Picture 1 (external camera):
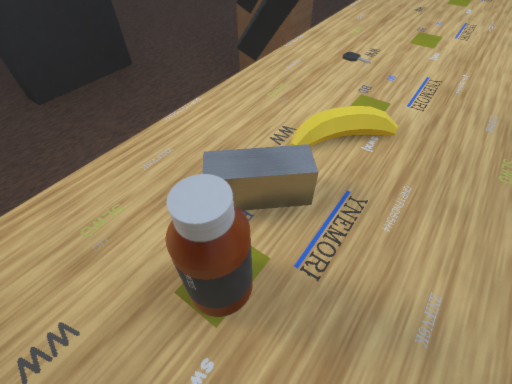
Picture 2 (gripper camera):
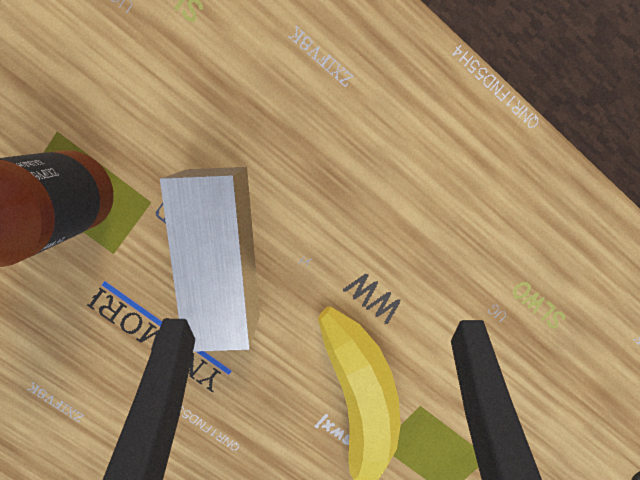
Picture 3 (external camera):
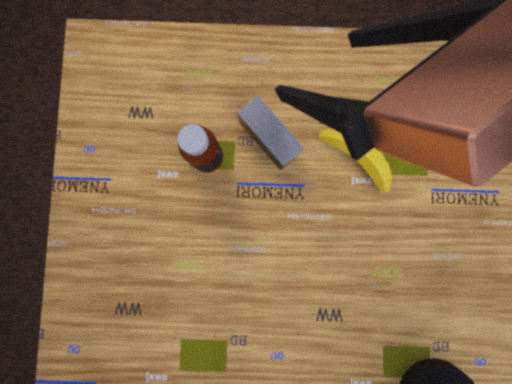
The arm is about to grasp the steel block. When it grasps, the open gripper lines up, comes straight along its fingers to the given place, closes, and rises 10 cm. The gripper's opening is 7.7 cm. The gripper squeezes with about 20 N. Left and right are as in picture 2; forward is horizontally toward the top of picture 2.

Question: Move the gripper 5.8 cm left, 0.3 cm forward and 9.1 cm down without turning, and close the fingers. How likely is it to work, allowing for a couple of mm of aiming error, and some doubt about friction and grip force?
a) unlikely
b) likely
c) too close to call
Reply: b

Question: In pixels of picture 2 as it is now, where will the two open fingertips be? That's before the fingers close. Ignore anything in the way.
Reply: (125, 238) and (282, 239)

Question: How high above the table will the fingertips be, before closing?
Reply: 2.1 cm

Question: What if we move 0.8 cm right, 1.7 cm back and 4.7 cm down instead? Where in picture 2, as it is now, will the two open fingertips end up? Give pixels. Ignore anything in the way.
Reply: (248, 314) and (439, 316)

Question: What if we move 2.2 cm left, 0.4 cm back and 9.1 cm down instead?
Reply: (199, 253) and (356, 254)

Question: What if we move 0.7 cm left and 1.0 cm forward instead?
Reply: (164, 297) and (432, 298)

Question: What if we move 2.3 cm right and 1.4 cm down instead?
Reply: (275, 310) and (514, 311)

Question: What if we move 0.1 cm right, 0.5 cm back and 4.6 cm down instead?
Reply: (228, 288) and (423, 289)

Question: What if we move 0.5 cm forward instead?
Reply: (190, 313) and (456, 315)

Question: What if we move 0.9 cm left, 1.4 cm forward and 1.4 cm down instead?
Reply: (171, 268) and (415, 269)
